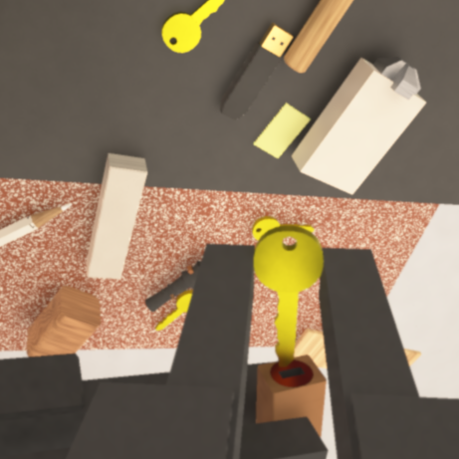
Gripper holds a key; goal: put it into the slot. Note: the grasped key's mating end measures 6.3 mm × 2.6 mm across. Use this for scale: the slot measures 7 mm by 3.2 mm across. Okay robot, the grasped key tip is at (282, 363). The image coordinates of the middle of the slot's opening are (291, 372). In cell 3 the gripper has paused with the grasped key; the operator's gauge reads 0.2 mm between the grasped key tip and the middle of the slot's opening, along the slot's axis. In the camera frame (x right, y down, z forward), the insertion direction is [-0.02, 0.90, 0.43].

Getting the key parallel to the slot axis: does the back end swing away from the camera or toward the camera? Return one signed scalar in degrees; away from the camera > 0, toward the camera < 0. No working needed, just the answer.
0

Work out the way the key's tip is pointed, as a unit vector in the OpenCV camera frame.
[-0.02, 0.90, 0.43]

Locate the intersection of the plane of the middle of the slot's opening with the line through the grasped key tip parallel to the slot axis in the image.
(282, 364)

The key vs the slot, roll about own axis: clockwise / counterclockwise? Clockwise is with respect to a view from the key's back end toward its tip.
Clockwise

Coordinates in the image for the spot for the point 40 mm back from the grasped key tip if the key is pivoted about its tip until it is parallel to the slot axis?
(289, 239)

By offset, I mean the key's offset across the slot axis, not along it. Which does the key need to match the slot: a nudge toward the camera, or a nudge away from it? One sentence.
It needs a nudge toward the camera.

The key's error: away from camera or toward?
Away from the camera.

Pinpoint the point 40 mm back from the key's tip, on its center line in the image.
(289, 239)

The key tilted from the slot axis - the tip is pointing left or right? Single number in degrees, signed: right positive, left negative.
0

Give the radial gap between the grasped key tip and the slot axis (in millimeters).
4 mm
